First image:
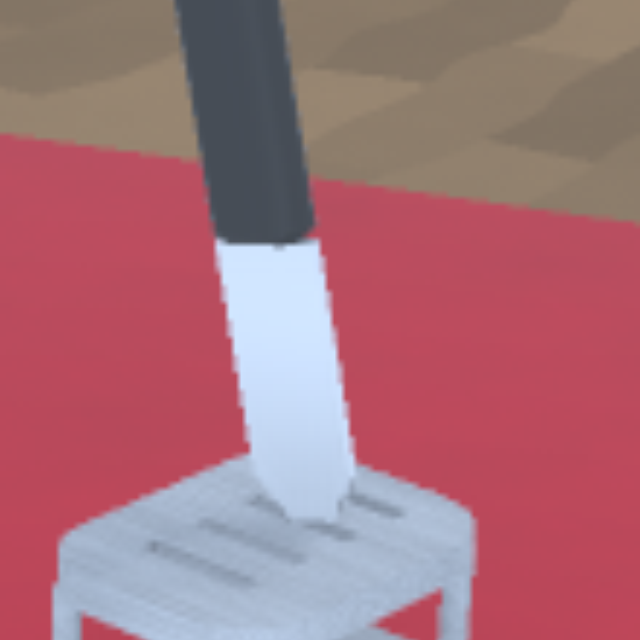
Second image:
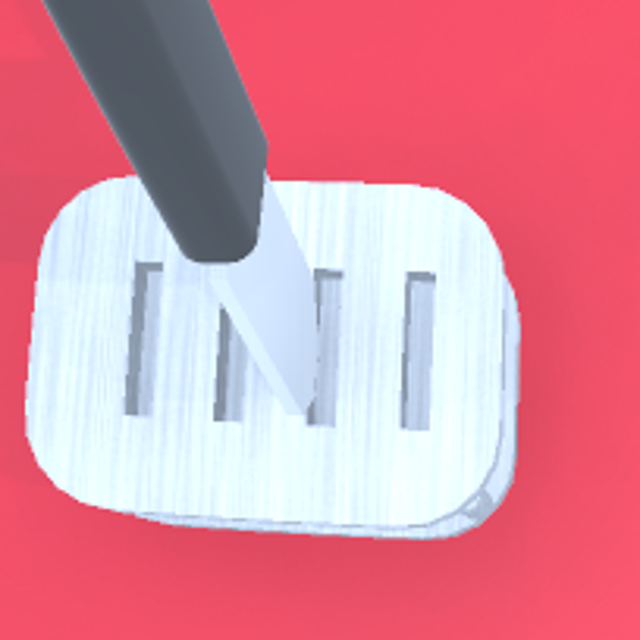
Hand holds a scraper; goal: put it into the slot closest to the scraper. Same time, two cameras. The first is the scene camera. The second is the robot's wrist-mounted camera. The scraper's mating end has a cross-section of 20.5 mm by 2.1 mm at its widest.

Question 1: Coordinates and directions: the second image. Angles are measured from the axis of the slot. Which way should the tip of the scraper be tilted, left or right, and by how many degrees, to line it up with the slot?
Left, 2 degrees
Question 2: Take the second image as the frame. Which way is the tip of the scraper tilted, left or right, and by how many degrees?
Right, 2 degrees
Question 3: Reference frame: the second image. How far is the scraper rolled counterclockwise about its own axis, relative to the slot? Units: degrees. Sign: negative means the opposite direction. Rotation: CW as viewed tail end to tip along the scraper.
2
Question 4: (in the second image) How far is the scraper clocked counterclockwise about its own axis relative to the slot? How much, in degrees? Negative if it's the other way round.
2
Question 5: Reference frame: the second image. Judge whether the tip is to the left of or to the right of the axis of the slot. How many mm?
left, 1 mm
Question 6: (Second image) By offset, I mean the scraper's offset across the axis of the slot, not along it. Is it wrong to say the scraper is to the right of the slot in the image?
Yes
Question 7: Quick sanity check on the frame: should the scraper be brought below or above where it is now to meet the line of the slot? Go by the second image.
Above
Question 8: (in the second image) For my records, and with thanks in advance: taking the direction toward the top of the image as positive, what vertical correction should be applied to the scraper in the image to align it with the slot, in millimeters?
+3 mm
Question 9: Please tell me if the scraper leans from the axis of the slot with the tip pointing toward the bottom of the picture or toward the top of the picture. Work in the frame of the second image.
down
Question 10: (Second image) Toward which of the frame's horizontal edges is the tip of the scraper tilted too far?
Toward the bottom edge
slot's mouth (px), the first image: (301, 518)
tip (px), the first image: (312, 519)
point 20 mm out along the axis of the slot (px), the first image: (308, 411)
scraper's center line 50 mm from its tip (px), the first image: (266, 238)
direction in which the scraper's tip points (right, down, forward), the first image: [0.20, 0.94, 0.28]
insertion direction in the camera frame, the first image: [0.00, 0.90, 0.43]
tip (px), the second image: (313, 368)
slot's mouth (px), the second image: (324, 347)
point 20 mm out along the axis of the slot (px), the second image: (297, 322)
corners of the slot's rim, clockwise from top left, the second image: (313, 268), (343, 269), (335, 427), (305, 425)
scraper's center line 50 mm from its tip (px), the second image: (226, 199)
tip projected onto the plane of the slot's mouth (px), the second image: (314, 370)
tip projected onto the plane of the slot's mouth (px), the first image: (311, 526)
